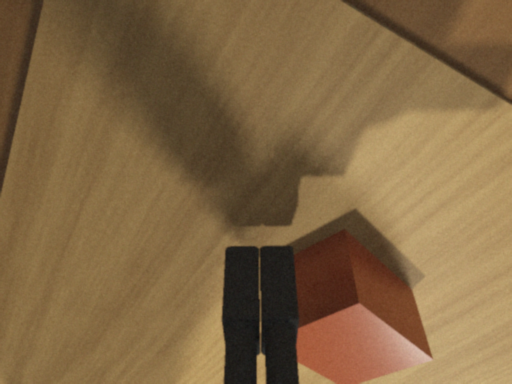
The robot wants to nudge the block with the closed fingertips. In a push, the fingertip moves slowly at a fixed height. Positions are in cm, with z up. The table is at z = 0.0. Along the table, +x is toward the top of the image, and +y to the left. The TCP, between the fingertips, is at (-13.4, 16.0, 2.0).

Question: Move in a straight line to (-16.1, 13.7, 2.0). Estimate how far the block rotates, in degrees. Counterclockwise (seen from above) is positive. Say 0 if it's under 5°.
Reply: 0
